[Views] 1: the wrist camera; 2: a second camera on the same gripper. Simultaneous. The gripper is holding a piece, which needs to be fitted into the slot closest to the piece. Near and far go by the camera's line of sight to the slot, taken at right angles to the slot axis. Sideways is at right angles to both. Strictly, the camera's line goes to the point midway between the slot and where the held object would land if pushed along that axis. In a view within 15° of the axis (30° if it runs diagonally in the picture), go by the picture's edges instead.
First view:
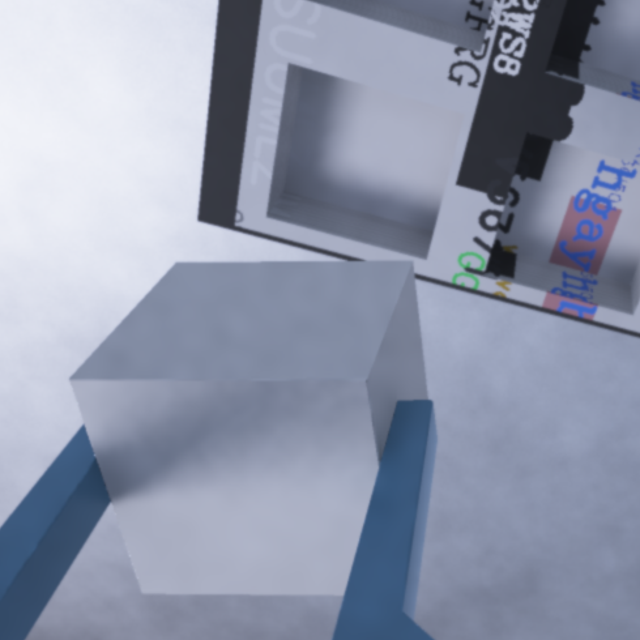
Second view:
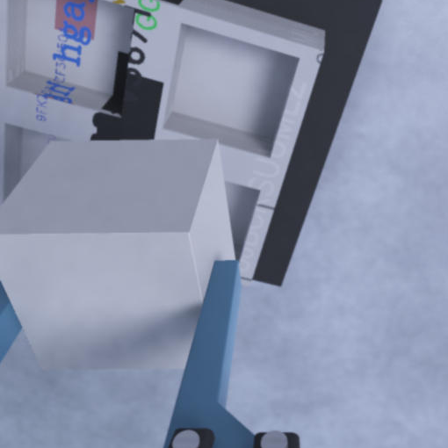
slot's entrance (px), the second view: (228, 94)
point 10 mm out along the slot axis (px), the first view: (353, 182)
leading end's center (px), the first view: (312, 361)
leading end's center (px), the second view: (150, 206)

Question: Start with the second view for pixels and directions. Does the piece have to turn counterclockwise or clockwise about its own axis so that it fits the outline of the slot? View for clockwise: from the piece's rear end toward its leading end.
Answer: clockwise

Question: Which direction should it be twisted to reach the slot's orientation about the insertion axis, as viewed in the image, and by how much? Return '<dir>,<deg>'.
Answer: clockwise,18

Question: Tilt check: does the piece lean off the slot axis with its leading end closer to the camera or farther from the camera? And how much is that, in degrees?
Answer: 3 deg closer
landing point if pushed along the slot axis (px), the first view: (392, 176)
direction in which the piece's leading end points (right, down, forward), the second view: [0.01, -0.57, 0.82]
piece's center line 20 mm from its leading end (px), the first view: (281, 423)
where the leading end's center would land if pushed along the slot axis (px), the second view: (207, 88)
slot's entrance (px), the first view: (361, 167)

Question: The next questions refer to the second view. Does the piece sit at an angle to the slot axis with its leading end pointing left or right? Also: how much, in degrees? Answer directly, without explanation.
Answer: 2 deg left
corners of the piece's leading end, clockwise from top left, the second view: (50, 140), (218, 138), (236, 263), (92, 265)
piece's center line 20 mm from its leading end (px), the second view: (130, 253)
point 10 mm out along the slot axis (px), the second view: (224, 104)
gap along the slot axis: 87.6 mm

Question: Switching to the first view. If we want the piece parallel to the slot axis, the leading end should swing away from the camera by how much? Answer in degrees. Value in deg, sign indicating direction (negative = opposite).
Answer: -3

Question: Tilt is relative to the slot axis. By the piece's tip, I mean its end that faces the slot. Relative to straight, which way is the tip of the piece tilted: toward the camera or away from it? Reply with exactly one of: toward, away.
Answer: away
